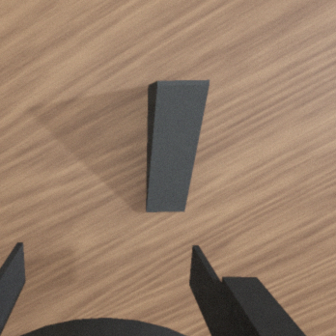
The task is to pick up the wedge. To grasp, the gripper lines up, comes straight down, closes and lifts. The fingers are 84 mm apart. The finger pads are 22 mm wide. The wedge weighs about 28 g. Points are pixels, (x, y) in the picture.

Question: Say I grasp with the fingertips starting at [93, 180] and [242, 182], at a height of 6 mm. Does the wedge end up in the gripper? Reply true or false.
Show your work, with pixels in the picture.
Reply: Way in: clear.
The fingers overlap it by 10 mm from their tips.
Width at the pads: 22 mm
Once gripped, the pads press on it head-on.
Weight: about 28 g
Center of mass: [171, 135], 26 mm horizontally from the middle of where it's gripped
The pads can hold that.
Answer: true
